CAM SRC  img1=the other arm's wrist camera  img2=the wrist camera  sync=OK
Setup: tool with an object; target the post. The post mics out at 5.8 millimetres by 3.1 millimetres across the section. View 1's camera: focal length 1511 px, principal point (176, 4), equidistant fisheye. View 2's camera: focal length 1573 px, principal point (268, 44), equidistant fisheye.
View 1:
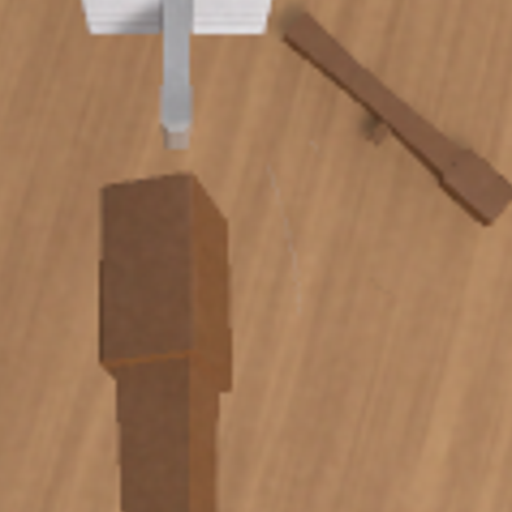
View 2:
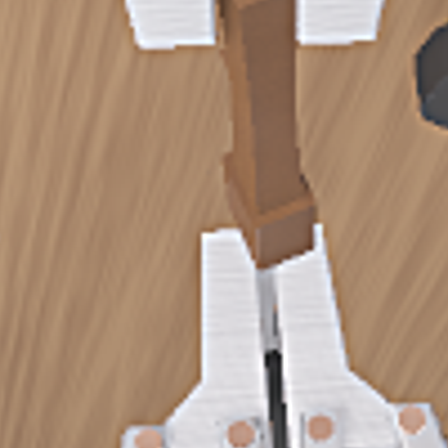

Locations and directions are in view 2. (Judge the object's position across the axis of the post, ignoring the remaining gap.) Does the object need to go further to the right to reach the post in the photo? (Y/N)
N
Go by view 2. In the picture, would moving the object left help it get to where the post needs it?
Yes
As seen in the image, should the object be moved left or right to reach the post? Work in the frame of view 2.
Left
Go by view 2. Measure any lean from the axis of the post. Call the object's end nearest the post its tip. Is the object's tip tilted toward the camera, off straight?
No.
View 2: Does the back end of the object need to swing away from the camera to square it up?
Yes
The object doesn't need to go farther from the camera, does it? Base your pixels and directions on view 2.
Yes, it does.
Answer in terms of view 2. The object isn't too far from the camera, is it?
No, it isn't.
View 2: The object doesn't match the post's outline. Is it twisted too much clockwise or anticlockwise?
anticlockwise
